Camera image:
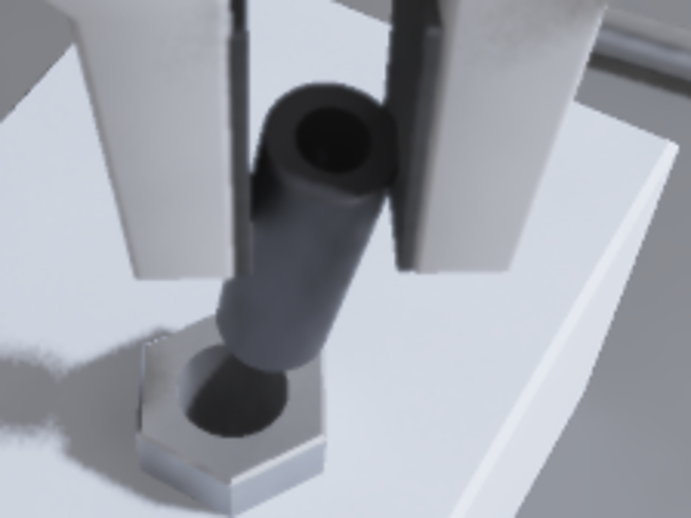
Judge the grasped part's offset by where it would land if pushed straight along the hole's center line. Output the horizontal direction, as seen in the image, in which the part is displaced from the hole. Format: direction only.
right
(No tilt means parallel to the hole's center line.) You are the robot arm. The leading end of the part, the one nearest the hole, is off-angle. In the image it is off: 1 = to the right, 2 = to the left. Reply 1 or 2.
2
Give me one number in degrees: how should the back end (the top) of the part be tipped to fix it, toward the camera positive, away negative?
-9°
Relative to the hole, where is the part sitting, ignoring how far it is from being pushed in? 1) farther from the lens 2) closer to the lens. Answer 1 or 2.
2
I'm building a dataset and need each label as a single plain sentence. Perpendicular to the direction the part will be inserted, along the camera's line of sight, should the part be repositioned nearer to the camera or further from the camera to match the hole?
It should be repositioned further from the camera.
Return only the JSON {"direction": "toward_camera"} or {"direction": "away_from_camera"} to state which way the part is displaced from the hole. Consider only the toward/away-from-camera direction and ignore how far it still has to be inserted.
{"direction": "toward_camera"}
